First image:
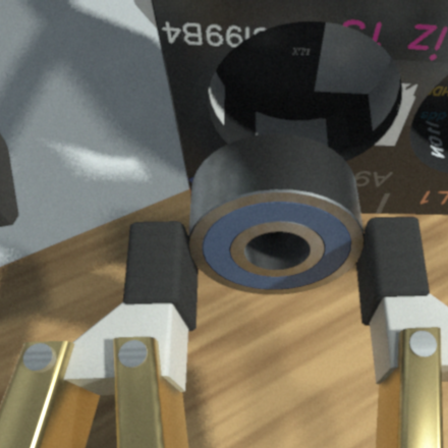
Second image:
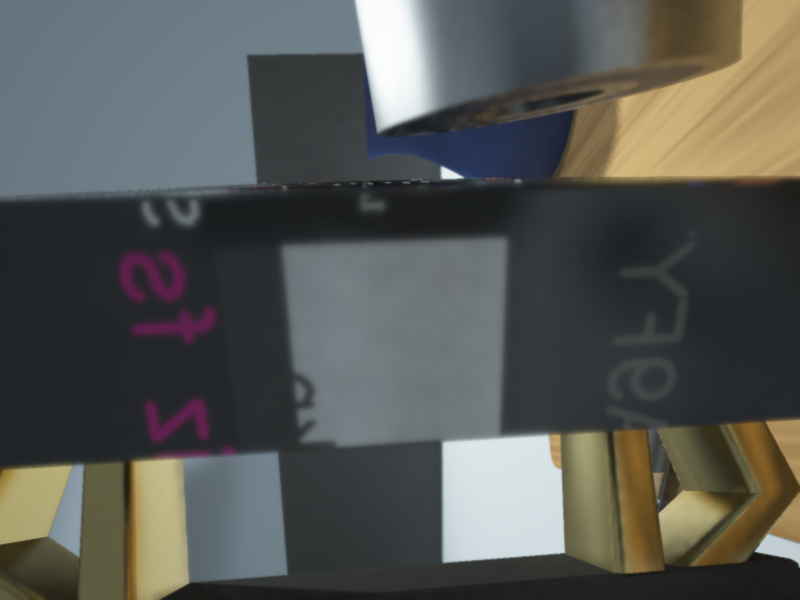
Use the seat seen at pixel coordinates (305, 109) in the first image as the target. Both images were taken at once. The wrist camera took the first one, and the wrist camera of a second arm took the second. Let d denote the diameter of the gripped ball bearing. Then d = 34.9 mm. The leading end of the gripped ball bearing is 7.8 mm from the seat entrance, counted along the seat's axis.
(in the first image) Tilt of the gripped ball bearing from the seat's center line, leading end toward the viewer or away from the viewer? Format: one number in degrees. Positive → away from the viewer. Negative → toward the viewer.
8

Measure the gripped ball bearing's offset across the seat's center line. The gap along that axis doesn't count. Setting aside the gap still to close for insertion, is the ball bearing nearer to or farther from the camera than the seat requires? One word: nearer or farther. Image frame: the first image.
farther

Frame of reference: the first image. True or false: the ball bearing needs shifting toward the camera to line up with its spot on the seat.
True

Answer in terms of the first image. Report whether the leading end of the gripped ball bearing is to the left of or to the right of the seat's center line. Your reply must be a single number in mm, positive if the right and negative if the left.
-6.8

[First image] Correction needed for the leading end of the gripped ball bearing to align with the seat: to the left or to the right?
Right
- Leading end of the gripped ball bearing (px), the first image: (275, 199)
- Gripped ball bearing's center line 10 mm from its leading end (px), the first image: (276, 237)
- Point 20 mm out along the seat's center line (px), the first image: (311, 202)
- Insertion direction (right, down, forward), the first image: [-0.05, -0.94, 0.35]
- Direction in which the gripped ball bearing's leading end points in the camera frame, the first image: [-0.06, -0.88, 0.48]
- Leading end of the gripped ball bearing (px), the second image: (537, 105)
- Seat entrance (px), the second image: (374, 184)
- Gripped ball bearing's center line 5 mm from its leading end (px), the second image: (533, 54)
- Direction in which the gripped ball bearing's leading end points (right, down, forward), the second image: [0.17, 0.95, 0.27]
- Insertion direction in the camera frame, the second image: [0.03, 0.96, 0.26]
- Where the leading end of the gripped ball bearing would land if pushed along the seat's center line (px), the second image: (534, 180)
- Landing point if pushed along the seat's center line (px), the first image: (274, 169)
